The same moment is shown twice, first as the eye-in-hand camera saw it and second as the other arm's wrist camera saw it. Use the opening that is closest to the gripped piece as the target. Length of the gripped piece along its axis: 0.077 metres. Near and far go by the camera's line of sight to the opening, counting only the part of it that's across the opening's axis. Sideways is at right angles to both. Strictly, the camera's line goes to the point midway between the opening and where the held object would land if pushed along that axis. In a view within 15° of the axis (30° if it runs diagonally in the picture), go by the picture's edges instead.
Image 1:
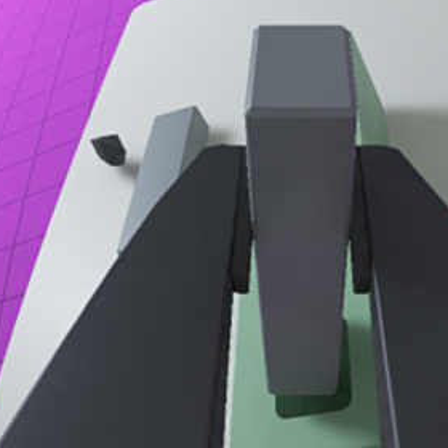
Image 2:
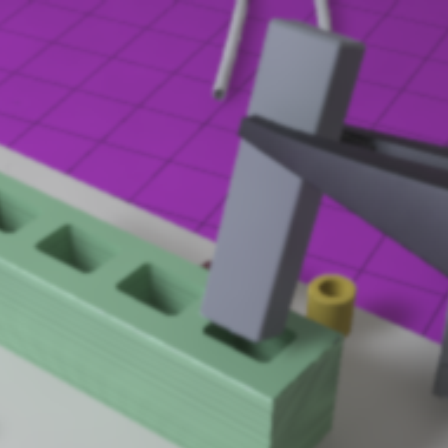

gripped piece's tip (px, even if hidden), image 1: (301, 354)
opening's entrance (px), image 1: (312, 366)
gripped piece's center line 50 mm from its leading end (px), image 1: (300, 199)
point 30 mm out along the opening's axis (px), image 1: (251, 295)
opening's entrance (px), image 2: (249, 333)
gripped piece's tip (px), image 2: (240, 325)
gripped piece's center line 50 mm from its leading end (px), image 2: (289, 143)
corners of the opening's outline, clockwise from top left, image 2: (198, 331), (233, 302), (300, 334), (266, 365)
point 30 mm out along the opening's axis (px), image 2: (253, 242)
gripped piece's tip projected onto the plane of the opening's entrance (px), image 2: (240, 332)
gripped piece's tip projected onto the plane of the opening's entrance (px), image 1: (306, 359)
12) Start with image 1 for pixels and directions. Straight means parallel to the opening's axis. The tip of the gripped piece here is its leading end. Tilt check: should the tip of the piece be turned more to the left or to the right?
right
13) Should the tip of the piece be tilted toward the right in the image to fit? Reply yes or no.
yes
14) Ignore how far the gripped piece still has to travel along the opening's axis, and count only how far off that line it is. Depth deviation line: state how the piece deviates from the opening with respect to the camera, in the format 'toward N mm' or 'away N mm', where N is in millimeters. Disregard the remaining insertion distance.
away 3 mm
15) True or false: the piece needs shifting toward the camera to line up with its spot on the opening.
True
